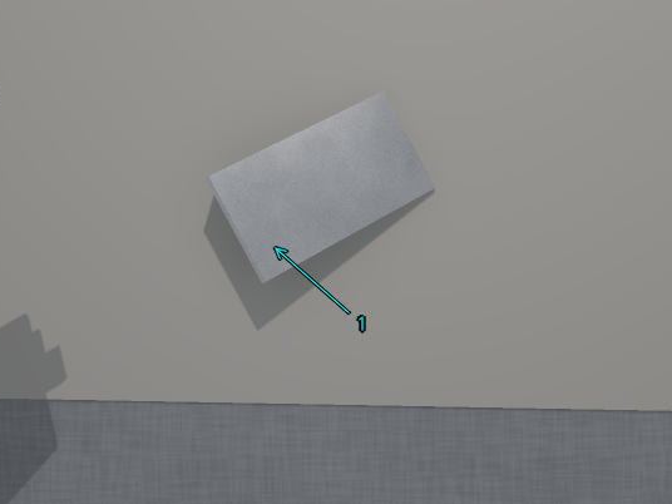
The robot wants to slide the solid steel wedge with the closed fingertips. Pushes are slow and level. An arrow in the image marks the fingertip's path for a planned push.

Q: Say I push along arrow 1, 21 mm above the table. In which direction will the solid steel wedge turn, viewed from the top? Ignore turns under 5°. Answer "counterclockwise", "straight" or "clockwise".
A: clockwise
